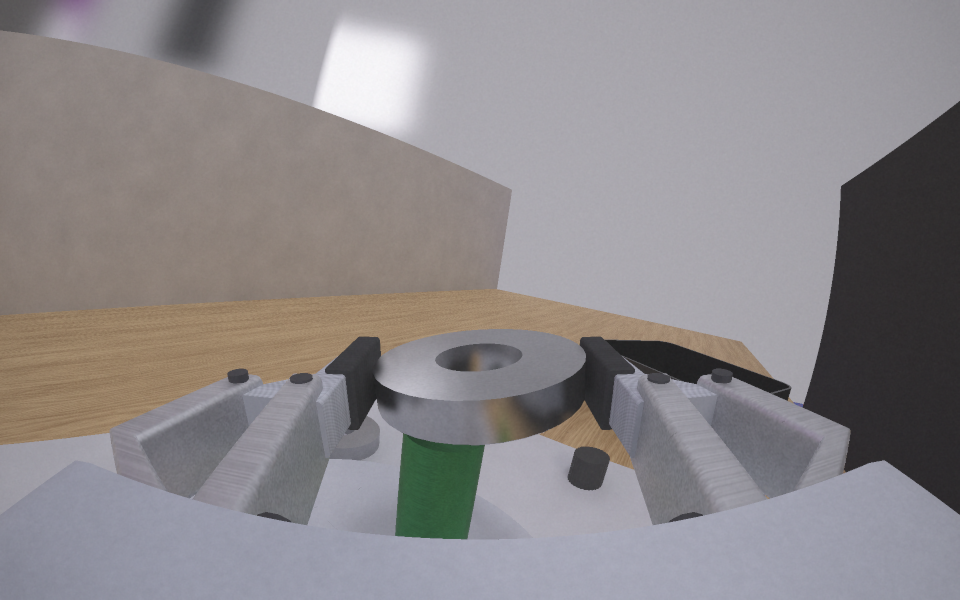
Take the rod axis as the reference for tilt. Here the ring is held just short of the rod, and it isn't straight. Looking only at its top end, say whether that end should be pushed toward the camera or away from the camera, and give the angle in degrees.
Away from the camera, 2.9°

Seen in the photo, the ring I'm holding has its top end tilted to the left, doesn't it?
Yes

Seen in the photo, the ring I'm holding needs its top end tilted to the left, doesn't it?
No

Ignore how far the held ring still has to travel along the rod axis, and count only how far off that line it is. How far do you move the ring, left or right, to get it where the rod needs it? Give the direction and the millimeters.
8 mm left

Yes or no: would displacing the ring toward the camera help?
Yes

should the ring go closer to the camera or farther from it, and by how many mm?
closer to the camera, 4 mm
